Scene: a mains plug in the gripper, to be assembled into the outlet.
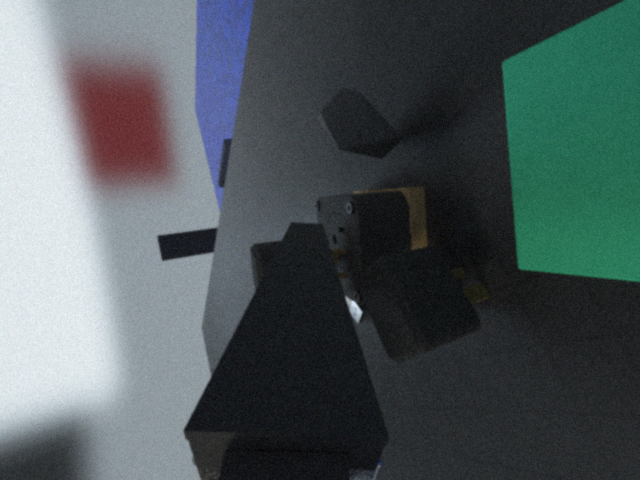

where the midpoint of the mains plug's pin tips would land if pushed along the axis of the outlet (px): x=342, y=260
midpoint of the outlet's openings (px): x=338, y=240
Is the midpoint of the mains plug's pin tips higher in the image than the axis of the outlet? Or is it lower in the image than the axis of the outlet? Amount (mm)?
lower, 11 mm
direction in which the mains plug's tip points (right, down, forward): [0.96, -0.12, 0.27]
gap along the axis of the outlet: 1 mm
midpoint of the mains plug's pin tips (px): x=342, y=260
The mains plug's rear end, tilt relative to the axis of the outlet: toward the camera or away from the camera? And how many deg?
away, 2.4°
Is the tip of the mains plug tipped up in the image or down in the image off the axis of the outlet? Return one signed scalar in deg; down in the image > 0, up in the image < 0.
+1.5
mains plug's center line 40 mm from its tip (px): x=266, y=271
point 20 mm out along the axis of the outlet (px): x=302, y=246
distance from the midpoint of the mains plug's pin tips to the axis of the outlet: 11 mm
